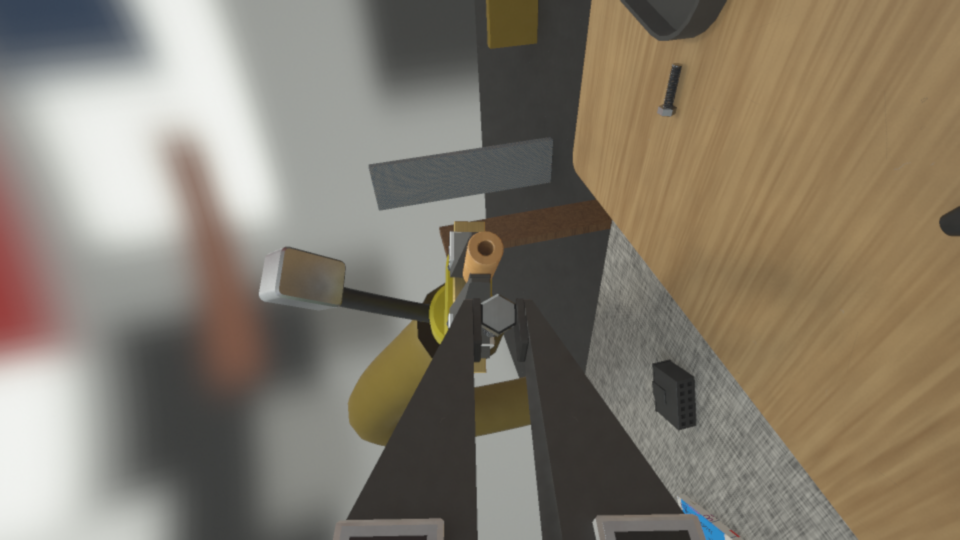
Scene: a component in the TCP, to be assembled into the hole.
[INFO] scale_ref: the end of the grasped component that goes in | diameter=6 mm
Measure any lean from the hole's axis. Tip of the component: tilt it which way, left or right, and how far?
2° to the left

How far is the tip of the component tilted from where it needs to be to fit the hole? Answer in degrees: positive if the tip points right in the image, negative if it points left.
+2°

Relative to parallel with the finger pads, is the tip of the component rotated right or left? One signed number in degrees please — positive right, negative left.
0

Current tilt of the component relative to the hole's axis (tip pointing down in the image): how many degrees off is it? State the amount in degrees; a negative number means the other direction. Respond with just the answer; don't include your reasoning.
0

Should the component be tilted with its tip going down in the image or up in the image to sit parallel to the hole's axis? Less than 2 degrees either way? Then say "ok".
ok

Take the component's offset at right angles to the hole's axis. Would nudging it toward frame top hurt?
No
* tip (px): (491, 328)
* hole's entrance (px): (485, 247)
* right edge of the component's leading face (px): (500, 328)
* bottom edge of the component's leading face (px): (491, 337)
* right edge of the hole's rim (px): (493, 248)
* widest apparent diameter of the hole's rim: 16 px
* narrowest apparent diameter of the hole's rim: 15 px
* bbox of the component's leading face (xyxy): [482, 319, 499, 337]
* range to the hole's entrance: 17.0 cm
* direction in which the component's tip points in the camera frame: [-0.04, 0.27, 0.96]
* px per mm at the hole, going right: 2.5
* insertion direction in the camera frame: [-0.08, 0.27, 0.96]
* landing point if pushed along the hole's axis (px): (484, 336)
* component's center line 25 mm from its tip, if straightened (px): (501, 315)
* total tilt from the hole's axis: 2 degrees
